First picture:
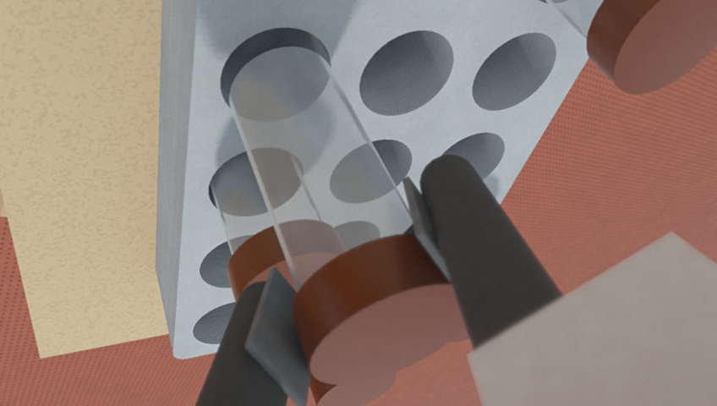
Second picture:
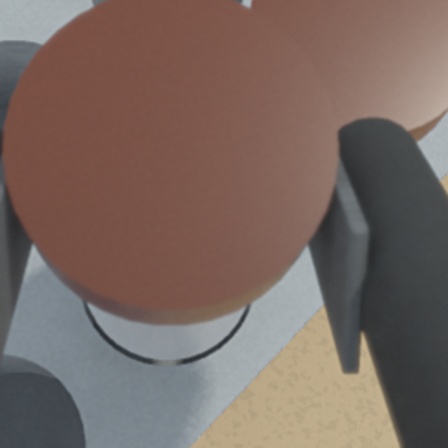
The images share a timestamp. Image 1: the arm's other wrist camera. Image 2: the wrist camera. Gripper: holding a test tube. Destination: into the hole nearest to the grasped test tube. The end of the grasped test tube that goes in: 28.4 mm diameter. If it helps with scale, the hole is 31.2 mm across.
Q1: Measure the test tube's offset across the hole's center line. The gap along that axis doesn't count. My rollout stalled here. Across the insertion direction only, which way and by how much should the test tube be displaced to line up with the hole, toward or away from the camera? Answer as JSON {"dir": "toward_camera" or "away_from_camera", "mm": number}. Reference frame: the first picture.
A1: {"dir": "away_from_camera", "mm": 1.1}
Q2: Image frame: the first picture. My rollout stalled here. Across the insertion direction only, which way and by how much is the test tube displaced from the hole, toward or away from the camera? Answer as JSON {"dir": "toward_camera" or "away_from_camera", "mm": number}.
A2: {"dir": "toward_camera", "mm": 1.1}
